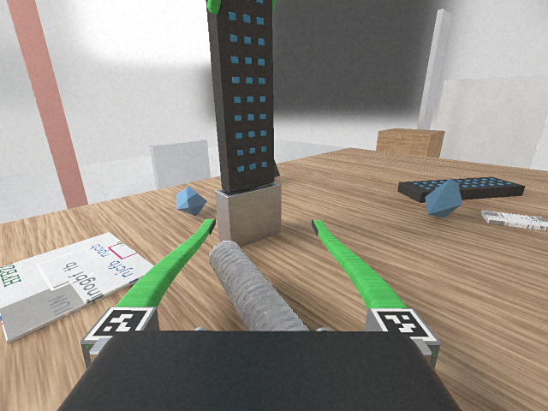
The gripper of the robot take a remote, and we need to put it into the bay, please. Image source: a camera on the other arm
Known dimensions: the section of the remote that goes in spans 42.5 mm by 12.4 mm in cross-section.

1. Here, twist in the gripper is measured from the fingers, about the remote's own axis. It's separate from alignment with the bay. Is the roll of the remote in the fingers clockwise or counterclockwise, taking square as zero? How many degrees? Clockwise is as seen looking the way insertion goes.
17.5° clockwise

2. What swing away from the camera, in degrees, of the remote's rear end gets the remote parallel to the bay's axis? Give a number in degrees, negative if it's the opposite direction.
0.3

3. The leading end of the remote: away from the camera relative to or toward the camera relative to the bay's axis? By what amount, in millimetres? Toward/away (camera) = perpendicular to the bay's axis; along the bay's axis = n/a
Can't tell exactly from this view: somewhere between 6.0 mm toward and 6.0 mm away. A closer look or another angle would help.

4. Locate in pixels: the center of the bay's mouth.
(249, 187)

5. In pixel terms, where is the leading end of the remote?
(249, 186)

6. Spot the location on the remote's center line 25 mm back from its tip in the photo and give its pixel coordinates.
(247, 155)

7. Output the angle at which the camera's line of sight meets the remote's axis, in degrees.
72.9

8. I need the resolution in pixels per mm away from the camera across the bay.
0.4

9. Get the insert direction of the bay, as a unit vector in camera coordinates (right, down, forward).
[0.01, 0.94, 0.35]

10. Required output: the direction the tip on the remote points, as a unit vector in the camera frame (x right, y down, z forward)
[0.02, 0.93, 0.35]

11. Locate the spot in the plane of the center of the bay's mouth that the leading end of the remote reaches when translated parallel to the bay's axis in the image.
(249, 187)

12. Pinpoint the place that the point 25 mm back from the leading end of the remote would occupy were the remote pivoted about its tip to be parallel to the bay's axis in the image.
(247, 154)

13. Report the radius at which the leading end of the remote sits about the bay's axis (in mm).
0.0
